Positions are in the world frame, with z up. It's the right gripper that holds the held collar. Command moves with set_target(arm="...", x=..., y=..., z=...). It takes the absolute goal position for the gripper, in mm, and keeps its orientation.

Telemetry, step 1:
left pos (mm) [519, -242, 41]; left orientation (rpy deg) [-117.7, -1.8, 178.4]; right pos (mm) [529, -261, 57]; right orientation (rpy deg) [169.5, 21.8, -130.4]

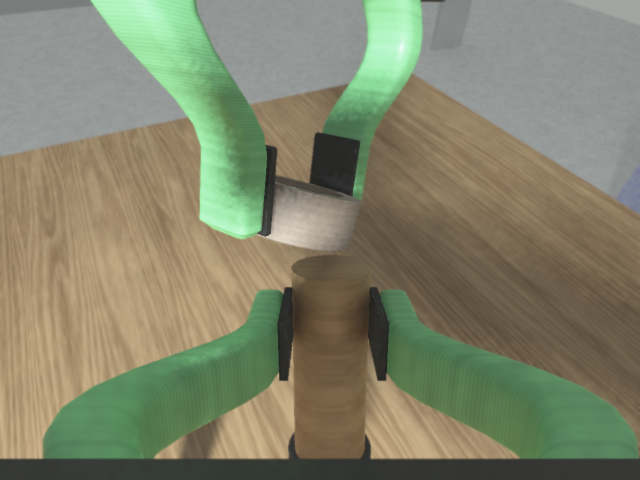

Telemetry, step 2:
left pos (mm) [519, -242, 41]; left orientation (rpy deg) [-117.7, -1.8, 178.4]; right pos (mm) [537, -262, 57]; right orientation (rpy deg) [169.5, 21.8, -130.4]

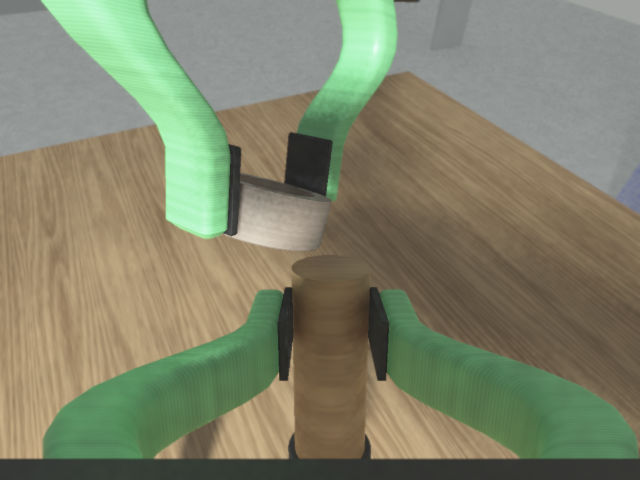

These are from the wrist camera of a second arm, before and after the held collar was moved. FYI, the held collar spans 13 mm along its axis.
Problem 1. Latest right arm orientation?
[169.5, 21.8, -130.4]

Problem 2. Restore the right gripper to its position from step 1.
set_target(arm="right", x=529, y=-261, z=57)
